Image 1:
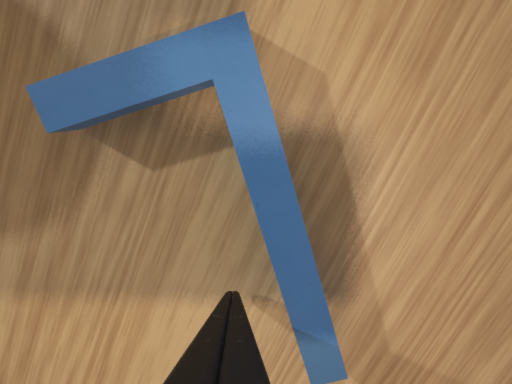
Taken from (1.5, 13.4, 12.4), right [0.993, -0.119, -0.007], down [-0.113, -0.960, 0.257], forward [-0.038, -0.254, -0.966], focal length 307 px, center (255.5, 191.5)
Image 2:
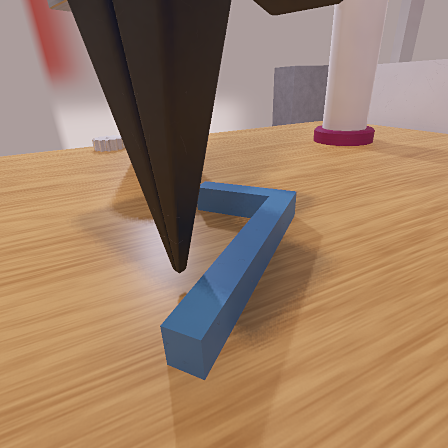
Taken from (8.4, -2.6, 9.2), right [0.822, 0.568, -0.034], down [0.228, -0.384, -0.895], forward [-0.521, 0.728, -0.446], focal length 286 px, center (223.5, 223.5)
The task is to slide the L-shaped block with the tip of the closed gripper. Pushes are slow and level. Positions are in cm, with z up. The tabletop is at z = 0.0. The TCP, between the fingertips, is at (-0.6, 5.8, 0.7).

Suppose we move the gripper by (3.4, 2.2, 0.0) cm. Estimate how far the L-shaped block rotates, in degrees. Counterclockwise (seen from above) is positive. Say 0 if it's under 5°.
15
